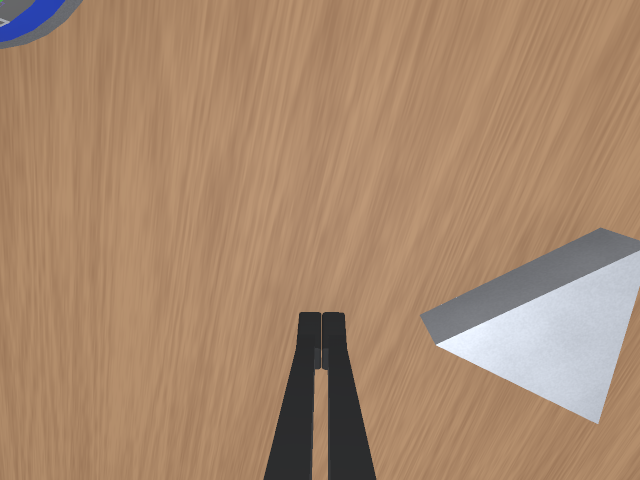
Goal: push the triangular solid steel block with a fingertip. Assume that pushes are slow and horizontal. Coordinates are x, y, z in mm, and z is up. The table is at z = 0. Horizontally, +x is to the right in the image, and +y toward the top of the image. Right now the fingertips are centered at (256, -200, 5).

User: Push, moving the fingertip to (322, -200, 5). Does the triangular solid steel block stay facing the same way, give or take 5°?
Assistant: Yes.
